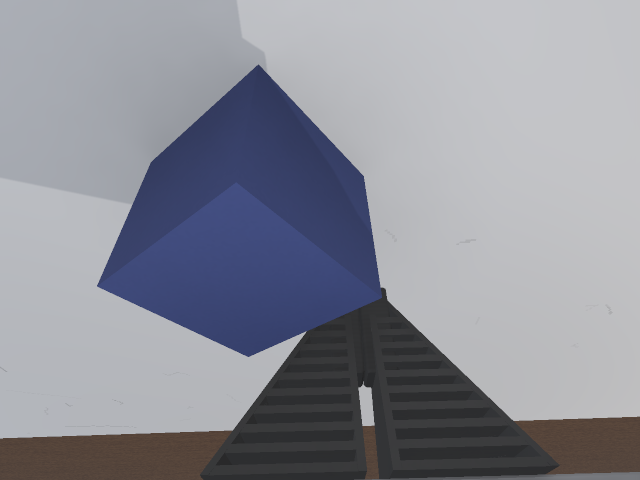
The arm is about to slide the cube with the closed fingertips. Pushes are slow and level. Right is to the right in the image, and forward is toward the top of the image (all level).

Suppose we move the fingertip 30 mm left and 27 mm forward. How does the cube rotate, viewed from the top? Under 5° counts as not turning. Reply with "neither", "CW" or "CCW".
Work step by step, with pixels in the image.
The push goes from (356, 297) to (227, 229).
In the image, it goes mostly left.
The center of mass is at (253, 221). Projected to the push's height, it's at (253, 215).
The push's line passes below the center of mass.
Pushing left, below the center of mass, turns it clockwise.
Answer: CW
